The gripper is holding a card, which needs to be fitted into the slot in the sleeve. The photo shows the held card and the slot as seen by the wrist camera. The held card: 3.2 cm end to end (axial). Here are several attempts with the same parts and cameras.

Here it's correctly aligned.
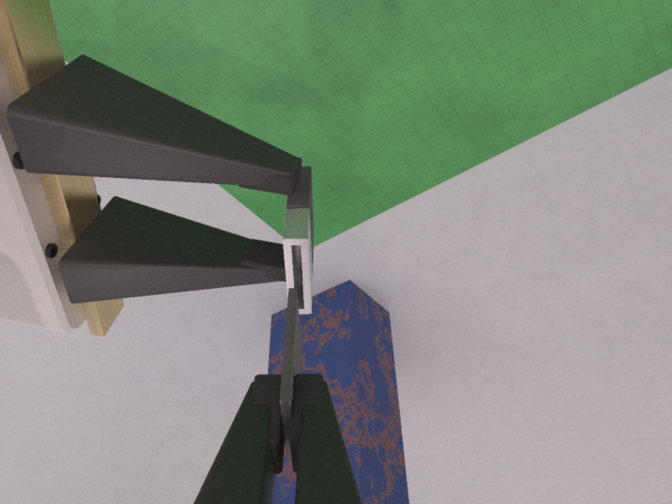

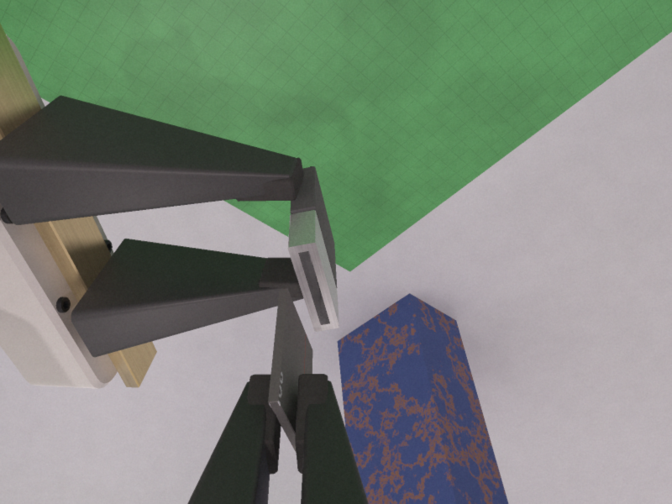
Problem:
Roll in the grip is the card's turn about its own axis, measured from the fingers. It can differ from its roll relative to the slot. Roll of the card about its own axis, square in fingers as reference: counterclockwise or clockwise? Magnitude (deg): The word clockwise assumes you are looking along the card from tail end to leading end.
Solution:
13 deg counterclockwise
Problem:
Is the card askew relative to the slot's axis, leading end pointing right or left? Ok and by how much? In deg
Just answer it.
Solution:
1 deg right
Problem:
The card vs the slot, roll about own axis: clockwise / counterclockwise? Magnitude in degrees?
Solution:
2 deg counterclockwise
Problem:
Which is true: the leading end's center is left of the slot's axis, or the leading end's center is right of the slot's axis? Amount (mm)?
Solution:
4.4 mm left
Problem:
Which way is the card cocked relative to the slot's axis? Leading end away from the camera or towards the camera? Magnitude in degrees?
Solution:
3 deg towards
